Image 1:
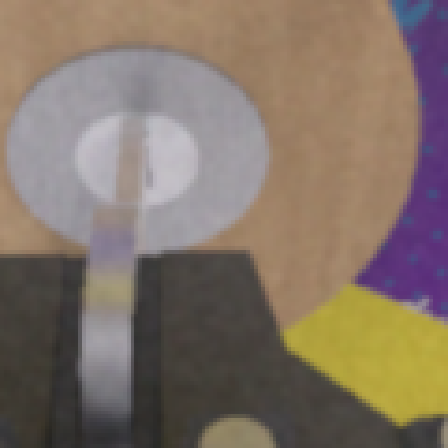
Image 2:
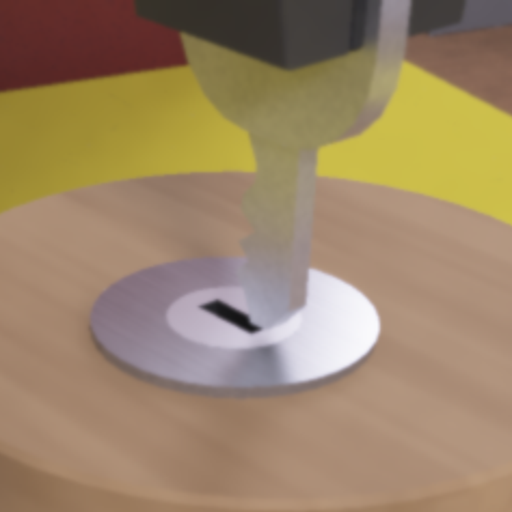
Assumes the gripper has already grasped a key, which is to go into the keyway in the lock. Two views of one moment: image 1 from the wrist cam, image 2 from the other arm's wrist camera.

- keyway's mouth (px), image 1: (137, 160)
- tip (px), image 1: (136, 131)
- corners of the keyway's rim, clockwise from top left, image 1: (122, 131), (148, 131), (151, 188), (126, 189)
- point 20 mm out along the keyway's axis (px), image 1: (132, 289)
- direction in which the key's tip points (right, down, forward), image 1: [0.00, -0.74, 0.67]
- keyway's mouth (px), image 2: (233, 316)
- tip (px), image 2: (268, 322)
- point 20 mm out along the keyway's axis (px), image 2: (241, 126)
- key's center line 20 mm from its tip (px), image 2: (279, 125)
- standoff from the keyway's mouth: 1.4 mm
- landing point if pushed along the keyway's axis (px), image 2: (267, 335)
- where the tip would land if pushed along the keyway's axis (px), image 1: (137, 124)
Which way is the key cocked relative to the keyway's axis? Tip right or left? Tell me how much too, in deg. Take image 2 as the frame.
0°
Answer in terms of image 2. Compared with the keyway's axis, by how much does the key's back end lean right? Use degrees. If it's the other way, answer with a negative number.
0
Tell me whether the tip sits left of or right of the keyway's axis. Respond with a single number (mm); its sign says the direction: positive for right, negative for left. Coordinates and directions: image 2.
+3.5
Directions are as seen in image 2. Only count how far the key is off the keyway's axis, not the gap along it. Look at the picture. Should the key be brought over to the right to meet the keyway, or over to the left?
left
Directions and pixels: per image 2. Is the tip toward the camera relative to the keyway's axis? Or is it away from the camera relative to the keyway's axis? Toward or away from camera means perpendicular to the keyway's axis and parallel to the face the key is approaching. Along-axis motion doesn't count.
toward
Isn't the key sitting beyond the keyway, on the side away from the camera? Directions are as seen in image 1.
No
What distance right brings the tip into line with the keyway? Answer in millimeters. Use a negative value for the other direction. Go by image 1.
+0.2
